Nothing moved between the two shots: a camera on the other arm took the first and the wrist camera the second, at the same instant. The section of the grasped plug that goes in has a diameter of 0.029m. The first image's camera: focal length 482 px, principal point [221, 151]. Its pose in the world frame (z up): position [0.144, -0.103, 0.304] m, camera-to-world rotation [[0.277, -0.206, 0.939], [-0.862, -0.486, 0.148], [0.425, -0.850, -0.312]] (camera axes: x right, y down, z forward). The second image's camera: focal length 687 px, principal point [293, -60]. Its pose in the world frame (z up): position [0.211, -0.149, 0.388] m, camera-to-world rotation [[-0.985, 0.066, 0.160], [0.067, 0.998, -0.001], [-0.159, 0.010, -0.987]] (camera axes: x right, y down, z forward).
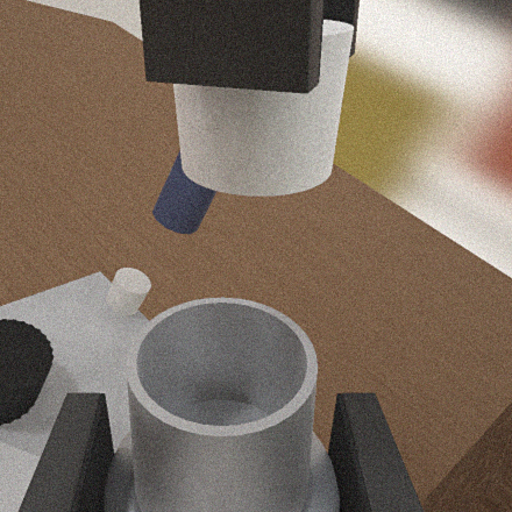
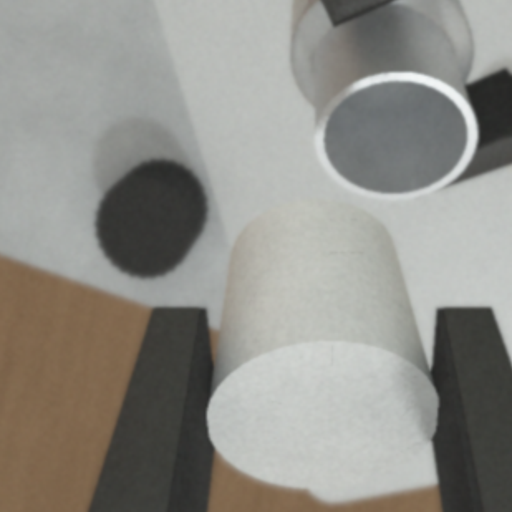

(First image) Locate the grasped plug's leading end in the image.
[256, 163]

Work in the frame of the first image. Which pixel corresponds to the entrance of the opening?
[221, 354]

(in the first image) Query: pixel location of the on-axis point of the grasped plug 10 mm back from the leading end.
[257, 111]

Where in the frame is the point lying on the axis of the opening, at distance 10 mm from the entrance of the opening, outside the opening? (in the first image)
[222, 305]

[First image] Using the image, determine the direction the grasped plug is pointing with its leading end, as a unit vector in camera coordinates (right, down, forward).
[0.01, 0.93, 0.36]

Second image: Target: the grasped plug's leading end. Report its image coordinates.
[313, 262]

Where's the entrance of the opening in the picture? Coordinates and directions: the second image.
[395, 139]

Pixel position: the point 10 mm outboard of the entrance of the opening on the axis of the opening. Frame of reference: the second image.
[401, 175]

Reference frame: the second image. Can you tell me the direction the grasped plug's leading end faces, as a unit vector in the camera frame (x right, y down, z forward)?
[-0.03, -0.40, 0.91]

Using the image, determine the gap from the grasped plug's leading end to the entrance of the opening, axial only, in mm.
30

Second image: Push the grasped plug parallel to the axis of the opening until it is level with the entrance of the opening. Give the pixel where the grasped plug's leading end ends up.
[312, 140]

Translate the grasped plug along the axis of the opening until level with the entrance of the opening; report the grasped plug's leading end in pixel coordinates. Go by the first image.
[252, 299]

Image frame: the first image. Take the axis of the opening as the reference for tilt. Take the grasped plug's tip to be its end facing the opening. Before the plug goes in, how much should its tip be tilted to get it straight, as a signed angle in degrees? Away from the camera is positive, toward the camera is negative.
-3°

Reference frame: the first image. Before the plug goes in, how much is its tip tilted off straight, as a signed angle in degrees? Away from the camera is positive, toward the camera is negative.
+3°

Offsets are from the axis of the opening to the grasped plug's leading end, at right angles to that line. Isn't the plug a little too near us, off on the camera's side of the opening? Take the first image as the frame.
No

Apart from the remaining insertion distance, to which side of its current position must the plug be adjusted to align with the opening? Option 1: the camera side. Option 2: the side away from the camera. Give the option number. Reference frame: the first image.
1

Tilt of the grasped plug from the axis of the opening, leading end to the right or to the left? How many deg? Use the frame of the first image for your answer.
0°

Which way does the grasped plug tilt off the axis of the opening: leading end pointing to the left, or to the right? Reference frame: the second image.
Left

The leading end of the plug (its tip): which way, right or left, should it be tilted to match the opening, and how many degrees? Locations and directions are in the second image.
Right, 3°
